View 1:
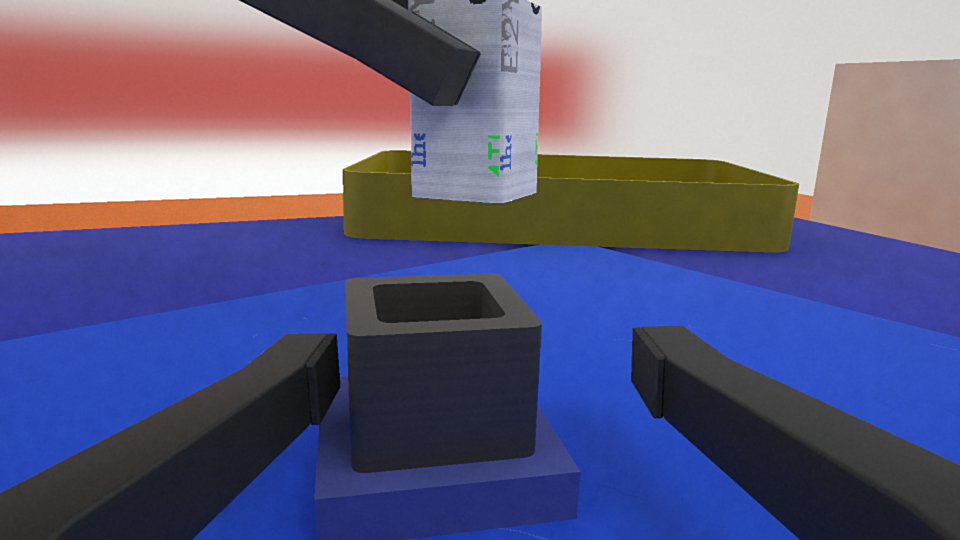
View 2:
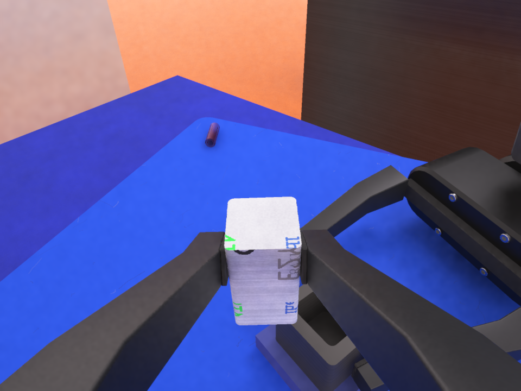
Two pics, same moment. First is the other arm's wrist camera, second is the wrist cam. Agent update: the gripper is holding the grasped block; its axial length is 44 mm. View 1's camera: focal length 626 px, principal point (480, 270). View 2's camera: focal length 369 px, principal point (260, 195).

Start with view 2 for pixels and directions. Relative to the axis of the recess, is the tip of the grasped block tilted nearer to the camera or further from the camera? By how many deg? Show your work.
If it were straight, the grasped block would be seen about 35° from end-on
It's seen about 34° from end-on
Its back end leans 35 - 34 = 1° nearer to the camera, so its tip points further from the camera
So: further, 1 degree

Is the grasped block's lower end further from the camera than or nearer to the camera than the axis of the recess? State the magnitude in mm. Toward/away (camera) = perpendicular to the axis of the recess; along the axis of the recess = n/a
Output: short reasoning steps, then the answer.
View 2: tip at (265, 297), recess at (330, 310)
View 1: tip at (476, 194), recess at (435, 299)
Let g be the gap along the axis, d the offset away from view 2's camera, and s the offset to the right in view 2
s ≈ -27.9 mm
In view 2 it looks -1.0 mm out along the axis: 0.56 g + 0.82 d + 0.12 s = -1.0
In view 1 it looks 25.8 mm out along the axis: 0.95 g - 0.2 d - 0.25 s = 25.8
Solving: g = 17.9 mm, d = -9.3 mm
So: nearer, 9.3 mm

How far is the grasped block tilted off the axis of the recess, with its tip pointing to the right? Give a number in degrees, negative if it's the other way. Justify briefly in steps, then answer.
Tip at (265, 297)
30 mm back along its center line: (263, 248)
If it were straight, that would be at (264, 247)
The difference has a component of 0.9 px to the left
At about 2.81 px/mm, that's 0.9 / 2.81 = 0.3 mm
Its back end leans asin(0.3 / 30) = 1° that way, so its tip points to the right
So: 1
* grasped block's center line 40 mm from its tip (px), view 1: (477, 20)
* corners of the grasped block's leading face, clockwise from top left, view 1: (408, 197), (455, 186), (538, 192), (501, 204)
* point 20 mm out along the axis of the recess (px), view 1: (436, 204)
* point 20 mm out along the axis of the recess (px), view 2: (335, 283)
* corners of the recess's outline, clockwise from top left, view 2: (291, 307), (330, 279), (371, 314), (331, 348)
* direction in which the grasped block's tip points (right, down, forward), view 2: [0.03, 0.76, 0.65]
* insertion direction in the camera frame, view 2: [0.02, 0.77, 0.63]
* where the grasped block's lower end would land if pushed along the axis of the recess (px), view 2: (266, 322)
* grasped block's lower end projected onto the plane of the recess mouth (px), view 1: (474, 265)
